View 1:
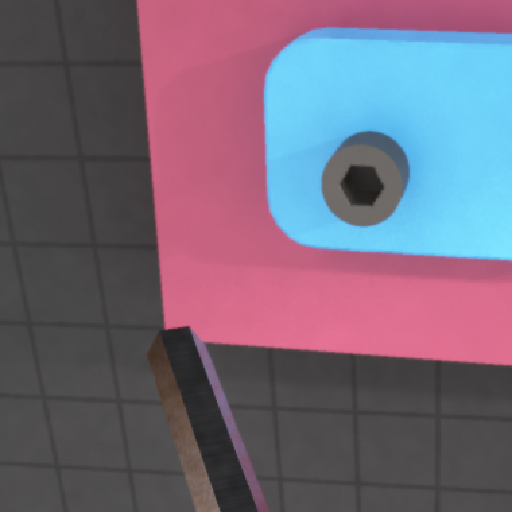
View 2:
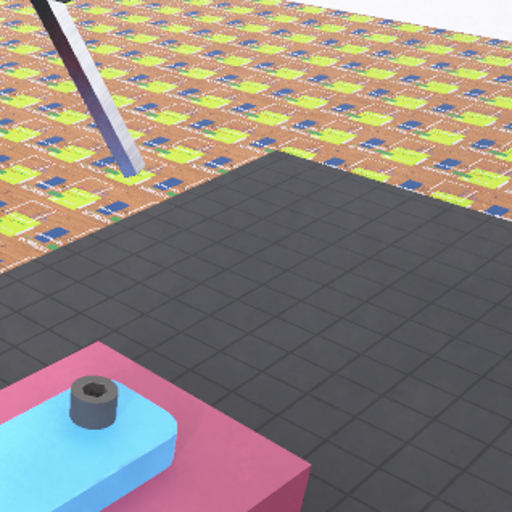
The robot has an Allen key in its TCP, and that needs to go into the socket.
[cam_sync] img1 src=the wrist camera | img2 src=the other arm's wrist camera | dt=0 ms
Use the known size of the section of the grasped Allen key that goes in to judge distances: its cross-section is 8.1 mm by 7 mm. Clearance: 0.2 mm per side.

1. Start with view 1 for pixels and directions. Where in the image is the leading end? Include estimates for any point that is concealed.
(175, 347)
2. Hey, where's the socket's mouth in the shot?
(361, 186)
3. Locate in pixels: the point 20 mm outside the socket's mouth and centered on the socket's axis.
(342, 218)
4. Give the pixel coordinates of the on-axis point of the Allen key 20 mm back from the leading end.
(206, 437)
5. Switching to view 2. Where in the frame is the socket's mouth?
(94, 389)
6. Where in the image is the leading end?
(133, 169)
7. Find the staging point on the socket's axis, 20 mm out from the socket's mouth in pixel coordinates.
(98, 337)
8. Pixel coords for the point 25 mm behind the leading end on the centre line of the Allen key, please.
(98, 101)
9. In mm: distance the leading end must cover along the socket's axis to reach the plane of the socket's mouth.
70.7 mm
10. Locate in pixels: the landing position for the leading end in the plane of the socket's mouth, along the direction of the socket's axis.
(116, 368)
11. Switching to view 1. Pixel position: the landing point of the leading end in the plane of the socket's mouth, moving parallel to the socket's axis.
(288, 200)
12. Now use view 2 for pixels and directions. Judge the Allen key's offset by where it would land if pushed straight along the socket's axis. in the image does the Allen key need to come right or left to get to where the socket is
left
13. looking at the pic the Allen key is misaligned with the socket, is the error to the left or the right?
to the right
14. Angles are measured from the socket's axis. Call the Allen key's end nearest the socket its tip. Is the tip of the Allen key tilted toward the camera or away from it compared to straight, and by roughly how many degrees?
Away from the camera, 14.0°
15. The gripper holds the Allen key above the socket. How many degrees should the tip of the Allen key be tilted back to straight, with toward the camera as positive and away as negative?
+14.0°
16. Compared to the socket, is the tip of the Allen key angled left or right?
Right.
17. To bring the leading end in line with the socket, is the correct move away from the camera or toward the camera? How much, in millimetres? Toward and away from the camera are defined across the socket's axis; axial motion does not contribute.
Toward, 12.8 mm
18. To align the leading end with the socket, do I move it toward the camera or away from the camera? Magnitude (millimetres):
Toward, 12.8 mm
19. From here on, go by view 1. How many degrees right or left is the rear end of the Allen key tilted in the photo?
27.4° right.
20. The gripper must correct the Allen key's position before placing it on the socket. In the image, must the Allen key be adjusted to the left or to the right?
To the right
